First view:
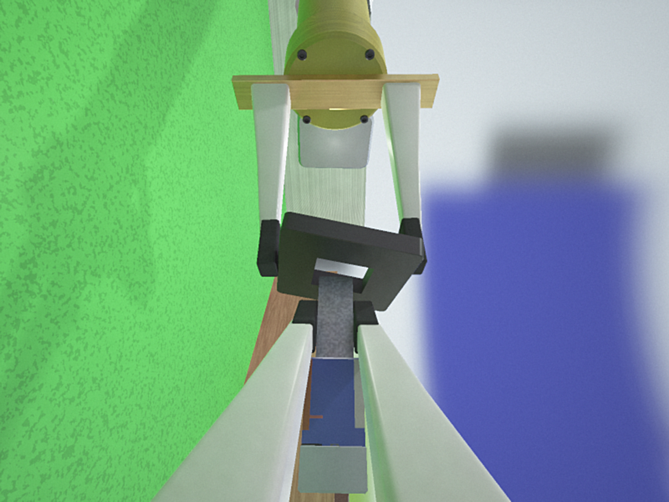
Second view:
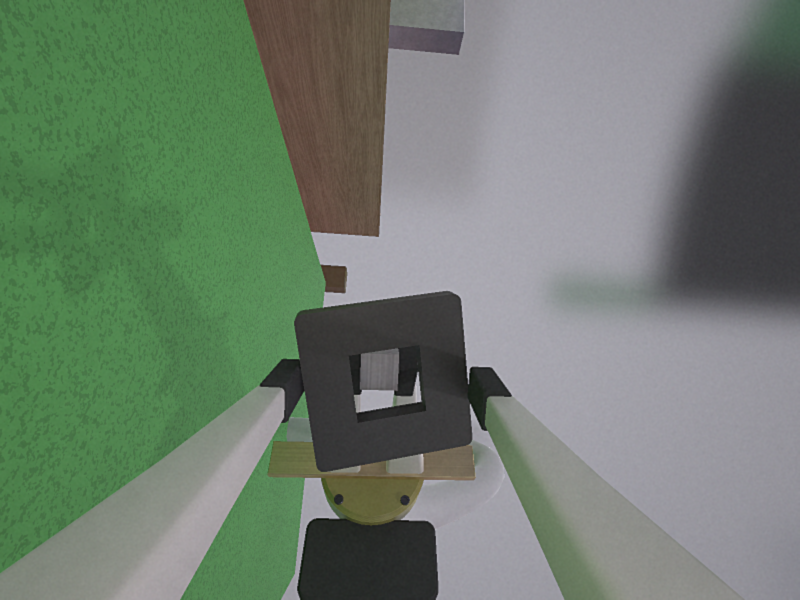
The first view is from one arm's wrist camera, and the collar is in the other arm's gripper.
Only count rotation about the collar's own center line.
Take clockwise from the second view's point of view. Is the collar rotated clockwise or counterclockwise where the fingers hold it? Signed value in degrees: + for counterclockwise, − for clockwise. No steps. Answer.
9
